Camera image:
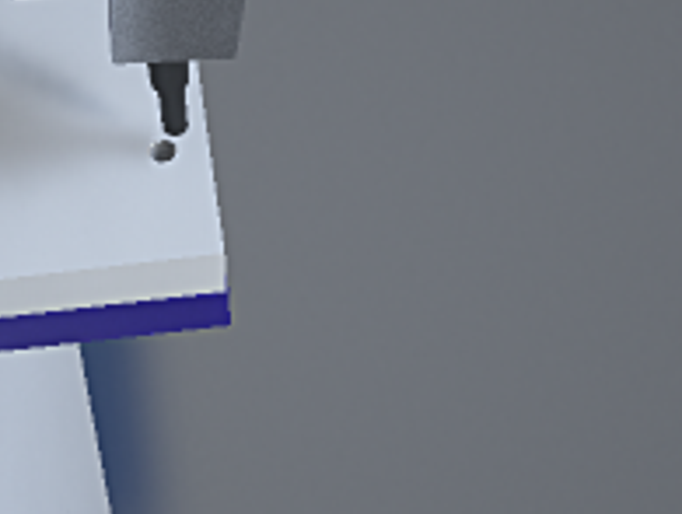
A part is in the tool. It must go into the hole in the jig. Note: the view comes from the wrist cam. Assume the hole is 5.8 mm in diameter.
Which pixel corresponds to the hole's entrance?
[162, 150]
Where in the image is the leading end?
[175, 127]
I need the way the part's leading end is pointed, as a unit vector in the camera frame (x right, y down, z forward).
[0.09, 0.58, 0.81]
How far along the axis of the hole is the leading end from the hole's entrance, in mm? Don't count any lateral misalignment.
8 mm
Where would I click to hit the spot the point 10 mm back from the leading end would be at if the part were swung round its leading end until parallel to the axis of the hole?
[172, 96]
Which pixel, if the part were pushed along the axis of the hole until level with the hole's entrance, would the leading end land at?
[178, 148]
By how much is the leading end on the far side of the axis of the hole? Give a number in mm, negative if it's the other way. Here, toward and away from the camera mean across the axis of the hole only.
0
